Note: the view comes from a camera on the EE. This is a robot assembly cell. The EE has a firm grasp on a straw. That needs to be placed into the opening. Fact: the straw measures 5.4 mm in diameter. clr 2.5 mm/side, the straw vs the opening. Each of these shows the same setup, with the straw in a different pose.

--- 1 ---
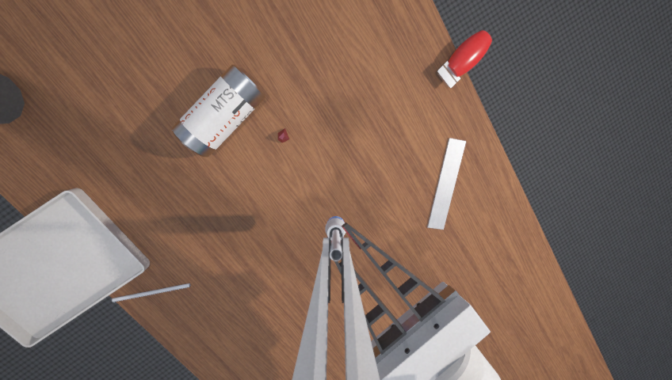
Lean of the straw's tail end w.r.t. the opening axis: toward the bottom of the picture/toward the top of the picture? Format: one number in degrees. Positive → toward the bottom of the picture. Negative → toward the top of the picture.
0
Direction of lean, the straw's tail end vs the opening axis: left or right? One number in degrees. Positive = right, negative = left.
0
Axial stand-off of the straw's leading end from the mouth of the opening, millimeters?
Hard to tell when looking along the axis: roughly 0 to 26 mm. A look from the side would help.

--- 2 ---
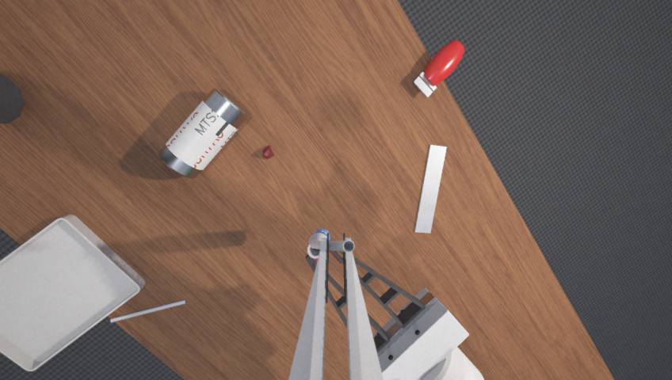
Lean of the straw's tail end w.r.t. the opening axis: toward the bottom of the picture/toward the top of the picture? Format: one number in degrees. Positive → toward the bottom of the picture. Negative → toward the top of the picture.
-7
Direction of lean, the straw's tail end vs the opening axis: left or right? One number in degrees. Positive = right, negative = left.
13
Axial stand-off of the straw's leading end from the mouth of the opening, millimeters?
Hard to tell when looking along the axis: roughly 16 to 43 mm. A look from the side would help.

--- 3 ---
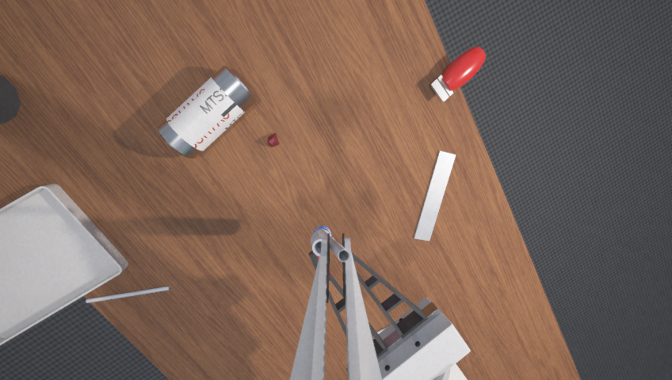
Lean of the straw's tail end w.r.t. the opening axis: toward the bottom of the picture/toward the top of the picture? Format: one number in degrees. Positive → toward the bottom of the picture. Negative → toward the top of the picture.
1
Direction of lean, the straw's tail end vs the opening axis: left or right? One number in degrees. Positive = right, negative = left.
6
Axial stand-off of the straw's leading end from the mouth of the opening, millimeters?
Hard to tell when looking along the axis: roughly 0 to 23 mm. A look from the side would help.

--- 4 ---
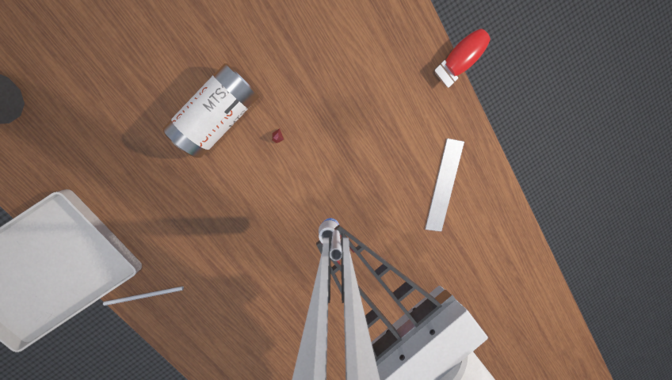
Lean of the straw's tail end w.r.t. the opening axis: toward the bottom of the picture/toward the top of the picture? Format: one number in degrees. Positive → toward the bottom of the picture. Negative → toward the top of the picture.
0
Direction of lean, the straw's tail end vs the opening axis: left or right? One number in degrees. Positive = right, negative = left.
0
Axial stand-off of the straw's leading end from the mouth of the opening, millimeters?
Hard to tell when looking along the axis: roughly 0 to 18 mm. A look from the side would help.

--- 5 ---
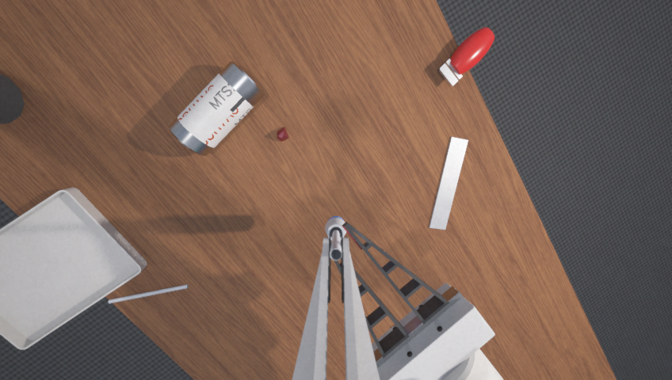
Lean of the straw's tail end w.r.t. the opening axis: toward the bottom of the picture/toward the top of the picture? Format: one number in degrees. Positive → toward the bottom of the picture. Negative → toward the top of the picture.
0
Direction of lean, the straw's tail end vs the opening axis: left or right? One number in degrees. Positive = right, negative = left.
0
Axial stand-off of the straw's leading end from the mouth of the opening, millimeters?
Hard to tell when looking along the axis: roughly 0 to 18 mm. A look from the side would help.

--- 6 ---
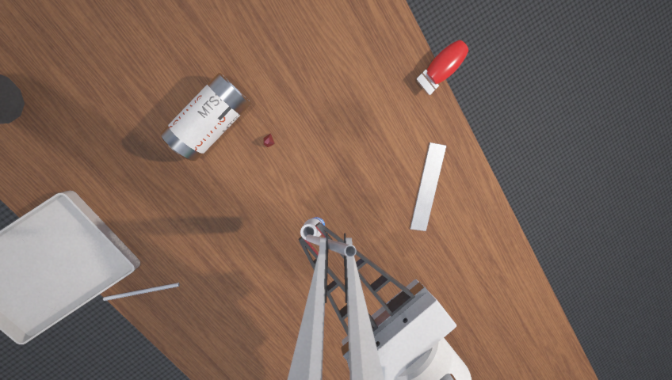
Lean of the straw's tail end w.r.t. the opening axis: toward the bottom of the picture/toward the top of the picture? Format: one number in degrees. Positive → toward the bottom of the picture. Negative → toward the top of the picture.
-2
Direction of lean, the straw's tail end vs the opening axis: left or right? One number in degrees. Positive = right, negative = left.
15
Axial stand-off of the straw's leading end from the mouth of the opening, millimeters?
Hard to tell when looking along the axis: roughly 18 to 46 mm. A look from the side would help.

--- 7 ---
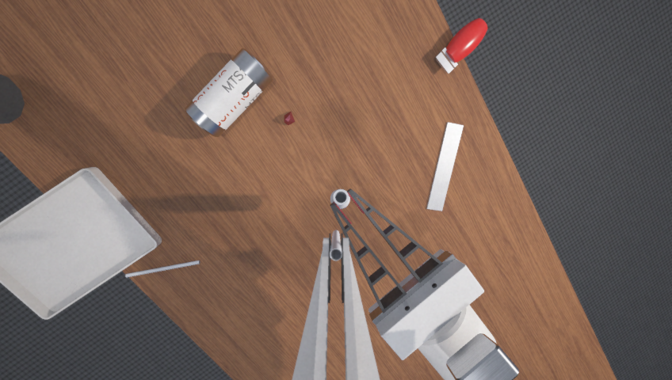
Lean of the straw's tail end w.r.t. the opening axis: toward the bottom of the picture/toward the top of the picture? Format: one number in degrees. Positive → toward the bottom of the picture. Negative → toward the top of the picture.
0
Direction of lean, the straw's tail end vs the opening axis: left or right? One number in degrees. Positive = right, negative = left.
0
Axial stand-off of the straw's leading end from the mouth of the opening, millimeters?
Hard to tell when looking along the axis: roughly 18 to 45 mm. A look from the side would help.

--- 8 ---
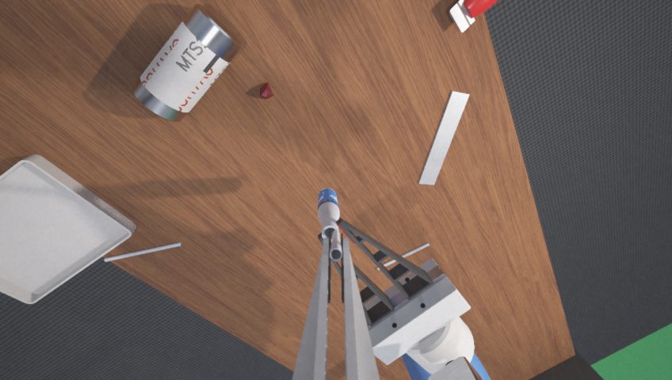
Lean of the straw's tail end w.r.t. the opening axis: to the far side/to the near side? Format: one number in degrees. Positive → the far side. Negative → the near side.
-18
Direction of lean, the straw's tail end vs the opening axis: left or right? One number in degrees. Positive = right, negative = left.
-1
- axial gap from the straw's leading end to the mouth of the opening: 1 mm
